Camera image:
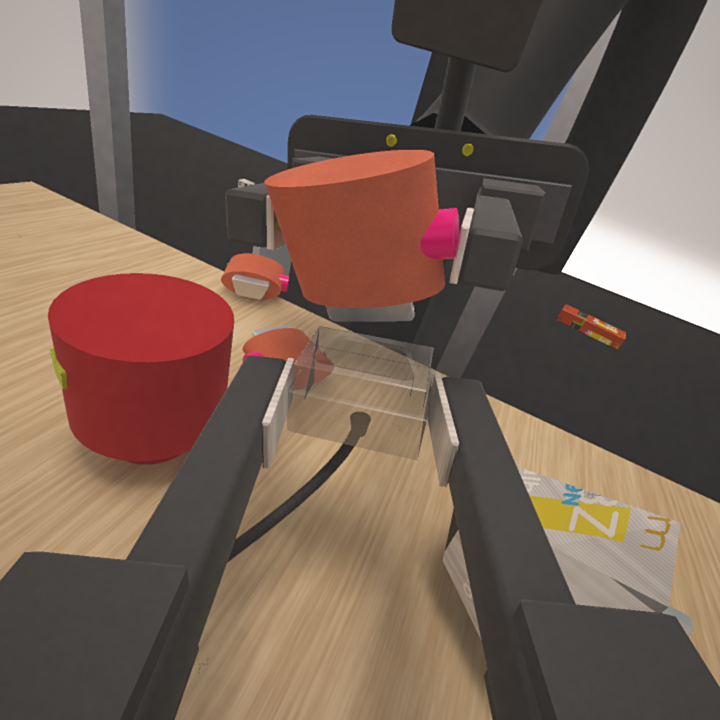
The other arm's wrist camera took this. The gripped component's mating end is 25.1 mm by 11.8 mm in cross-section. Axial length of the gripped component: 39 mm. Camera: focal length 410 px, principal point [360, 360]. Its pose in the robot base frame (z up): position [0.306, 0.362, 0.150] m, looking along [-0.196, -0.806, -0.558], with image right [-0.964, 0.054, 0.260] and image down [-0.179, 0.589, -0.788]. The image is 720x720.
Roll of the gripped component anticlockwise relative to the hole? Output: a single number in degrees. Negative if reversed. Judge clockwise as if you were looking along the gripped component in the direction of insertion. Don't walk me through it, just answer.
-3.2
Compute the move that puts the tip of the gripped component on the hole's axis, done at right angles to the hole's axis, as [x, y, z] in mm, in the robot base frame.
[2.0, 9.4, 0.0]
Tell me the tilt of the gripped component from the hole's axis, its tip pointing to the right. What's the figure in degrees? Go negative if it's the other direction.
16.1
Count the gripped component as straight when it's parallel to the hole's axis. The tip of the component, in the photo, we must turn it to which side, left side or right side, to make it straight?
left
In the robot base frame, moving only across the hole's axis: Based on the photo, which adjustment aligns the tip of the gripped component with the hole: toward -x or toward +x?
+x
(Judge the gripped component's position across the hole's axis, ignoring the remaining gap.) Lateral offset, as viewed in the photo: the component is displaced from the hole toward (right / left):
Right
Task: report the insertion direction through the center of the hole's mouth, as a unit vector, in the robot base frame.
[-0.18, 0.04, -0.98]
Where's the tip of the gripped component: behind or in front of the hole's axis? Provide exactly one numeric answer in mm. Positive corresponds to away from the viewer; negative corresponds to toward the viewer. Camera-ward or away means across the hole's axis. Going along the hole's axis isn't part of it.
9.6
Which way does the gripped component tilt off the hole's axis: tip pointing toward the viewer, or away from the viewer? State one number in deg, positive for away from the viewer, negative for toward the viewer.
8.0
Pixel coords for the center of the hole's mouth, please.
[367, 354]
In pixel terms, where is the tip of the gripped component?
[375, 309]
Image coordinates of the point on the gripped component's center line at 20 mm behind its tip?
[361, 246]
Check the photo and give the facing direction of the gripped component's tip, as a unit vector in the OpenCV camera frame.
[0.20, 0.75, 0.63]
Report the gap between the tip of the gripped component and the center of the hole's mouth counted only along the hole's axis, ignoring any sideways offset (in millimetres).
9.6
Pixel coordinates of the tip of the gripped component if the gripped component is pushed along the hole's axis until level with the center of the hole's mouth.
[371, 338]
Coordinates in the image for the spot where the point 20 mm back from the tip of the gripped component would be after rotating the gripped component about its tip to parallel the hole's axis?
[383, 241]
